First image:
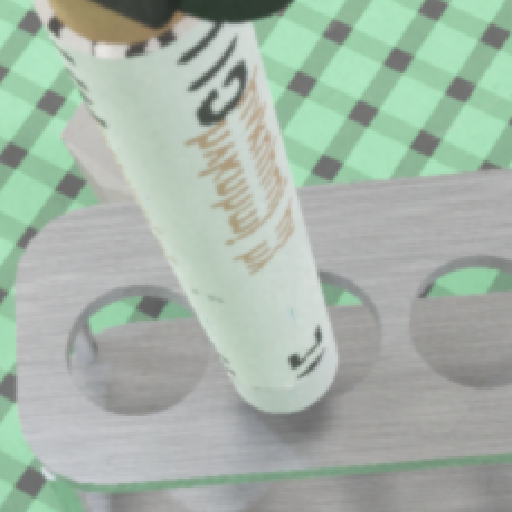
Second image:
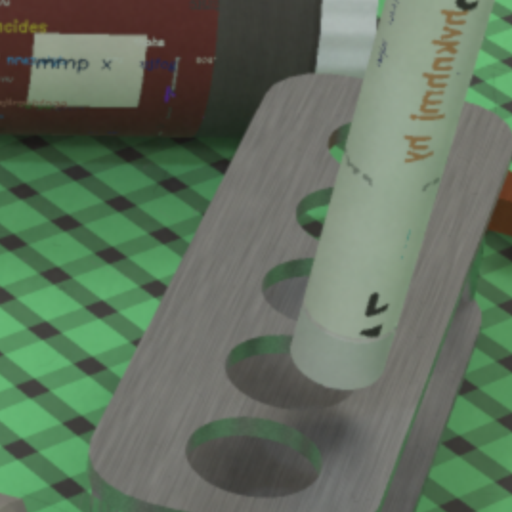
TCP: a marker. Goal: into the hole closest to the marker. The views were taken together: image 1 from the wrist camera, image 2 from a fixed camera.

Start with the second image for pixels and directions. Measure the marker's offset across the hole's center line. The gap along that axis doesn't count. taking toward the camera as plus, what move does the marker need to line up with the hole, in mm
-5.7 mm
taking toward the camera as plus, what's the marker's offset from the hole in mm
+5.7 mm
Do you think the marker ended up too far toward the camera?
Yes
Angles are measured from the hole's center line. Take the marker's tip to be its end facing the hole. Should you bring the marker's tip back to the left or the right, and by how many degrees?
The right, 5°
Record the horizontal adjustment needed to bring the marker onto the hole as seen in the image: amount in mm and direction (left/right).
7.6 mm left
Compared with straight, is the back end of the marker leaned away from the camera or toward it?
Toward the camera
